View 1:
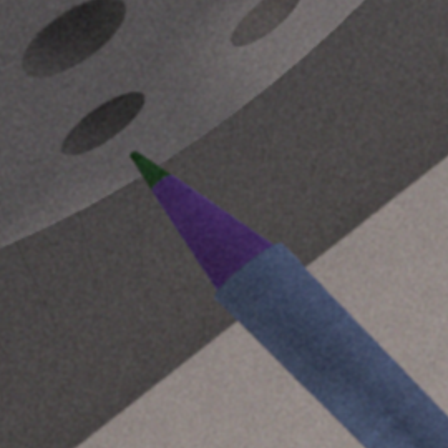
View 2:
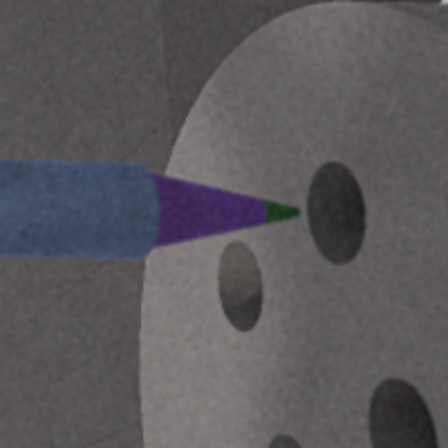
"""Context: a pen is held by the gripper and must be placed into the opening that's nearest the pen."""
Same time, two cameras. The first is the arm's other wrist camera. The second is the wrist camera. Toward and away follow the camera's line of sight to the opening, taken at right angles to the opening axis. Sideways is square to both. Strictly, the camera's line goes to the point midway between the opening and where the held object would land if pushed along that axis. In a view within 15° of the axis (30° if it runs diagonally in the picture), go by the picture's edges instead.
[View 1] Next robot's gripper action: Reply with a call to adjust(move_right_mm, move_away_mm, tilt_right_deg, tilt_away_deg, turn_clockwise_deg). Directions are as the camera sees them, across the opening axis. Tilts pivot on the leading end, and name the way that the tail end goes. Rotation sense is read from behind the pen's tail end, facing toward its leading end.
adjust(0.1, 0.0, 0, 0, 0)
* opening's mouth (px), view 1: [104, 123]
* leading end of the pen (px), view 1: [132, 153]
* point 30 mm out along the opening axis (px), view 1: [306, 327]
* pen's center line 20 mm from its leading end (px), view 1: [267, 290]
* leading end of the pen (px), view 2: [298, 212]
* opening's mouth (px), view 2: [335, 212]
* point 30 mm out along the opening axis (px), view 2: [52, 209]
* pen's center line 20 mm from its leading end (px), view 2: [110, 209]
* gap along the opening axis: 4 mm
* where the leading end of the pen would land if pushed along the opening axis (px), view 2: [335, 212]
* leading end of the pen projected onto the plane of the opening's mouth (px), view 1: [103, 124]
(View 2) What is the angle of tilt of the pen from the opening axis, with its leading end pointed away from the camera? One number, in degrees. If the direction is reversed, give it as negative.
0
